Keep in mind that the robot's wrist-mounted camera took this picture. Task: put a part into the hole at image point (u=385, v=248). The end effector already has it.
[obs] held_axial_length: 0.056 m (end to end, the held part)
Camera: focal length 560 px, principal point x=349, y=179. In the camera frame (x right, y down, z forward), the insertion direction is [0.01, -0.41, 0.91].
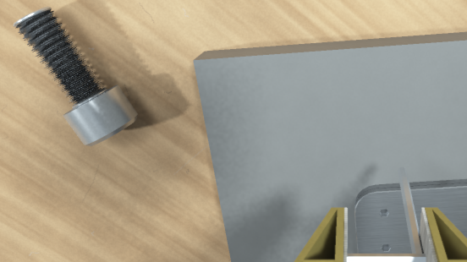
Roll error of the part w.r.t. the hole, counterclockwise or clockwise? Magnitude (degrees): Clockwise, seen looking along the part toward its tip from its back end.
Hard to tell from this view: somewhere between 32° clockwise and 5° counterclockwise. I'd look again from closer, or from another side.
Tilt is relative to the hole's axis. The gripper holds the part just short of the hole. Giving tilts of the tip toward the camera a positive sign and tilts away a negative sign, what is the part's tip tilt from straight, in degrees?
+3°
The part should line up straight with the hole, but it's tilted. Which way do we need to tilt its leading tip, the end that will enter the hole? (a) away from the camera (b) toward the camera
a
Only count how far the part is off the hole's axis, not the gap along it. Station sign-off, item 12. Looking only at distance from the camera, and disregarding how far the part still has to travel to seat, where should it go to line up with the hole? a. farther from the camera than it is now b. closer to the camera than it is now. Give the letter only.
a
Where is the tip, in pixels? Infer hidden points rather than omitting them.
x=402, y=170
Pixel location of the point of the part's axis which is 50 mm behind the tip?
x=417, y=250
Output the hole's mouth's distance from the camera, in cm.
24.4 cm
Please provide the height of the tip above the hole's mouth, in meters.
0.028 m
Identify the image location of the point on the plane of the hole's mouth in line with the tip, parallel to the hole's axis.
x=396, y=142
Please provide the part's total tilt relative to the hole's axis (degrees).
3°
